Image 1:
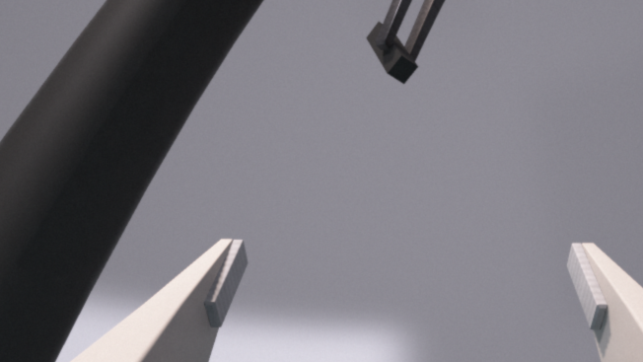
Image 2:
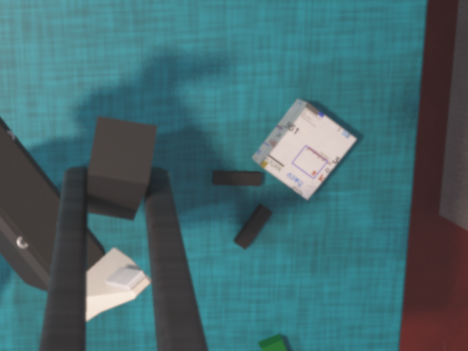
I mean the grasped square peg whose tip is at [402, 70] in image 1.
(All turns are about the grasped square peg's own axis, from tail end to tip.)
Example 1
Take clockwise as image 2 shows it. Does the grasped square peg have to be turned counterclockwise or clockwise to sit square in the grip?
counterclockwise

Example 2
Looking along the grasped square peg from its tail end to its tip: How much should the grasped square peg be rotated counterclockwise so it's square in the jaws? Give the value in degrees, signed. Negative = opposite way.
9

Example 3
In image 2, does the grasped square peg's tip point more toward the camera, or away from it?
away

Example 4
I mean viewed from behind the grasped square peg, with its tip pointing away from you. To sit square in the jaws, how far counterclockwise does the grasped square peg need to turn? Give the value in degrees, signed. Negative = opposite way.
9
